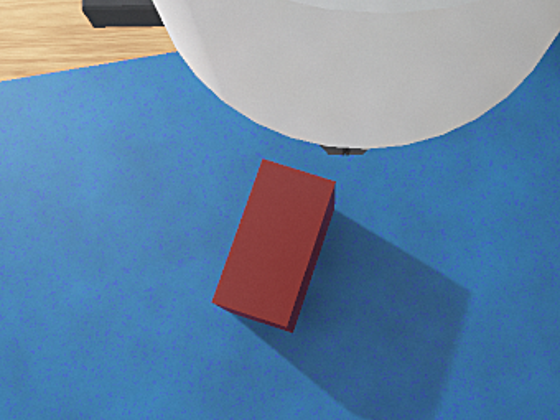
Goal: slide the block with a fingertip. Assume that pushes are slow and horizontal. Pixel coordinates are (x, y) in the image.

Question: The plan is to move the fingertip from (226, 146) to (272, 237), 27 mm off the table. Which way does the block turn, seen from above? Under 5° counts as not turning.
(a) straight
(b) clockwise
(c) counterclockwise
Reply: b
